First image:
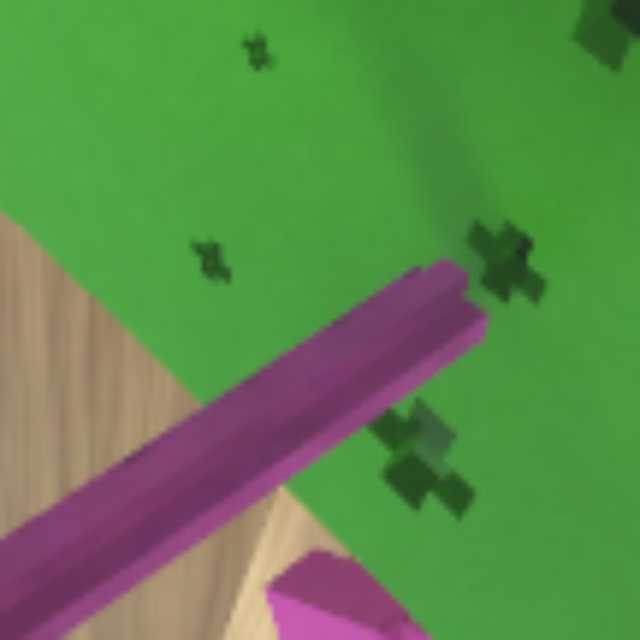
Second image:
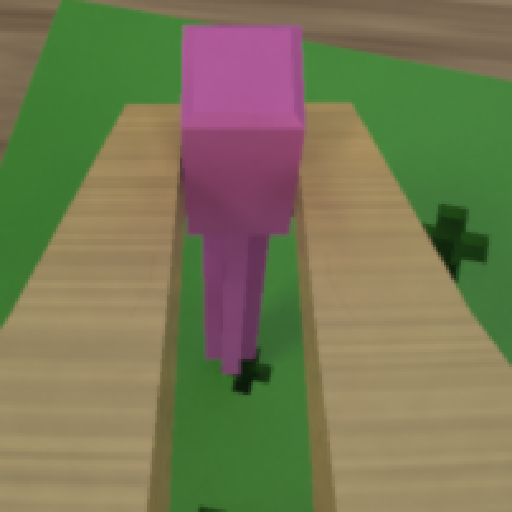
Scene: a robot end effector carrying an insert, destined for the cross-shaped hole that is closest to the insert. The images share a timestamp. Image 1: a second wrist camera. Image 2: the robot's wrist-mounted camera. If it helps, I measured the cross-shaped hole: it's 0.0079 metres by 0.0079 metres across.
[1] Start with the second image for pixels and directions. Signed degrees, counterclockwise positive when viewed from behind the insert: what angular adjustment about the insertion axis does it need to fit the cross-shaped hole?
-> -13
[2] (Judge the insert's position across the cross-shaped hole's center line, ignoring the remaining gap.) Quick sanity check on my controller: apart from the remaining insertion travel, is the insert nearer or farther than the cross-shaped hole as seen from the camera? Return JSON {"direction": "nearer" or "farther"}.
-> {"direction": "farther"}
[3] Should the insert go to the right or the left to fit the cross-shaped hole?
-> It should go to the right.
